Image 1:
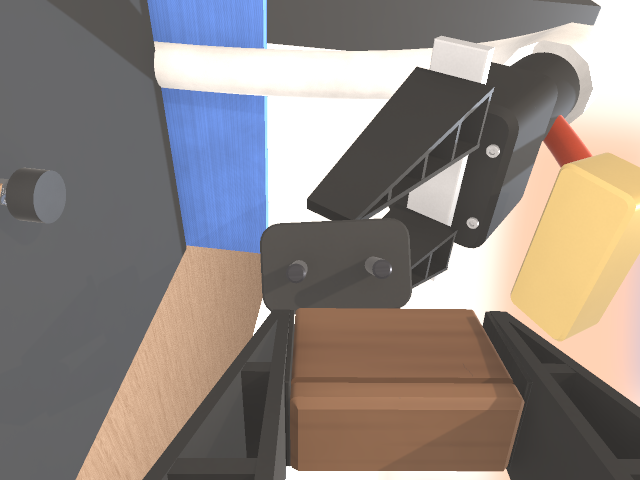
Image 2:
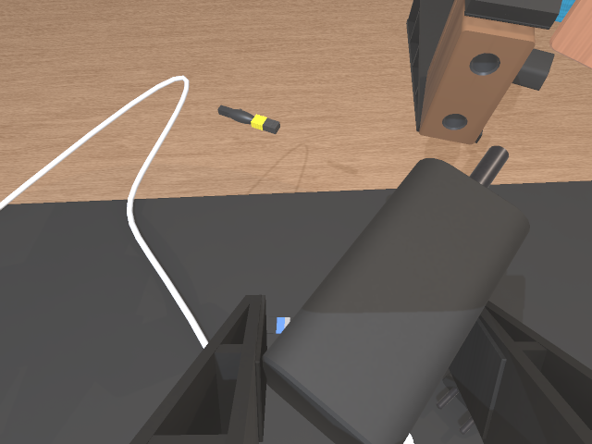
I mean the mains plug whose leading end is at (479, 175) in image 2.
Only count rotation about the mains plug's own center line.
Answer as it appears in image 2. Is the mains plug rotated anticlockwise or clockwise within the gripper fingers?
clockwise
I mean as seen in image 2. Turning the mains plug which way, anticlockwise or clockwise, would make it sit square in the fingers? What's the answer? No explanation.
anticlockwise
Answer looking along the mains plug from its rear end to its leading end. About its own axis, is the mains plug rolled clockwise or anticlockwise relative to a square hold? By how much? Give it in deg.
4 degrees clockwise
